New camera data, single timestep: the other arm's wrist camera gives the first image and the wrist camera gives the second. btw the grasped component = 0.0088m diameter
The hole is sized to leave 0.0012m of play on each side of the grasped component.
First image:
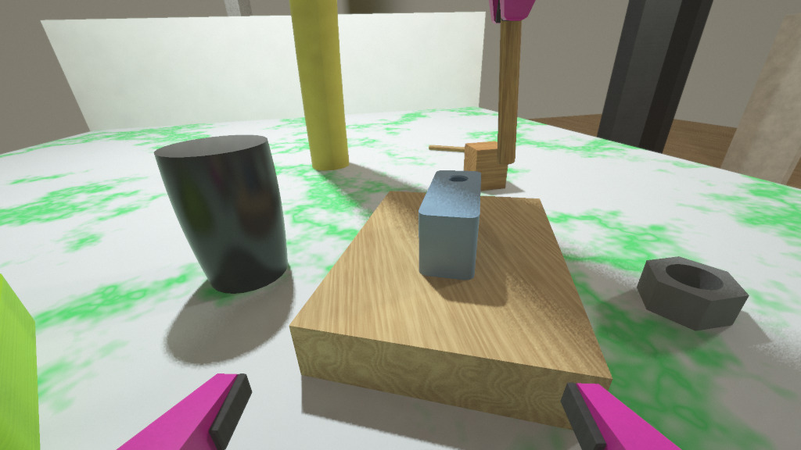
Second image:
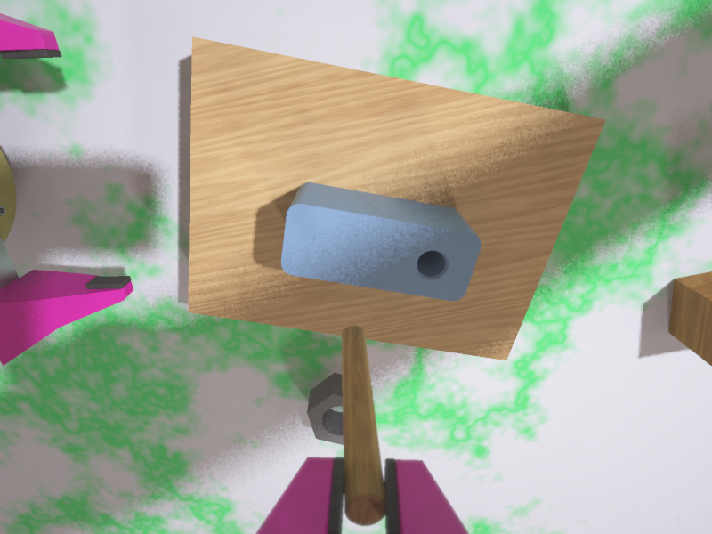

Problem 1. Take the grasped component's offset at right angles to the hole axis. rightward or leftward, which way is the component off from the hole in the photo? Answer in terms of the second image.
leftward
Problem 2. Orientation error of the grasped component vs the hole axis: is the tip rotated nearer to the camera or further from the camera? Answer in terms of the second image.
further
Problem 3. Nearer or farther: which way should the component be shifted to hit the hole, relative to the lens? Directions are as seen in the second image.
Nearer
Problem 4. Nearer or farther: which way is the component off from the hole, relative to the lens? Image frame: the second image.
Farther
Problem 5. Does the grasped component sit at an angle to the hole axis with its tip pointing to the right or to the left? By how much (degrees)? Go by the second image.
left, 3°
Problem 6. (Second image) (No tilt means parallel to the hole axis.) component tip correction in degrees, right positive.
3
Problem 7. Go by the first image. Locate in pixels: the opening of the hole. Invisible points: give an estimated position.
[457, 178]
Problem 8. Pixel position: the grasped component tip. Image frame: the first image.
[505, 162]
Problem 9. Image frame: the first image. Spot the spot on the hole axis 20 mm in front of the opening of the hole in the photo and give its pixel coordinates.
[459, 146]
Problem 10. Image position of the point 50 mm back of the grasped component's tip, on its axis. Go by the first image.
[509, 53]
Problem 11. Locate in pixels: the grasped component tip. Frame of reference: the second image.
[353, 334]
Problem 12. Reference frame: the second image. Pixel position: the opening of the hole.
[431, 264]
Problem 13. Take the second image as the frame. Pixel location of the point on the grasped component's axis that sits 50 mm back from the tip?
[360, 433]
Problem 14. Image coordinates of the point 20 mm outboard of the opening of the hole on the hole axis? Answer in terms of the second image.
[441, 288]
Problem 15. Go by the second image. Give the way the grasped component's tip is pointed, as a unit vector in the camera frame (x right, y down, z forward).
[-0.04, -0.35, 0.94]
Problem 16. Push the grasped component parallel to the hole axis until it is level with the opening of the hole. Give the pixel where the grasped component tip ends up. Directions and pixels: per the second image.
[353, 310]
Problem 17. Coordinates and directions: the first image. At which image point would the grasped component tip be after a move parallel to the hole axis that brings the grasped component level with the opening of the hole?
[502, 195]
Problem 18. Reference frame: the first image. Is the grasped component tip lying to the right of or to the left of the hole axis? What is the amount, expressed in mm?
right, 26 mm
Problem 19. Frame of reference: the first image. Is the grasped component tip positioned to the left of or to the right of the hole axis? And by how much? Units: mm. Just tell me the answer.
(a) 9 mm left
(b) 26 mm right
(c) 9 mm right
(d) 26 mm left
b
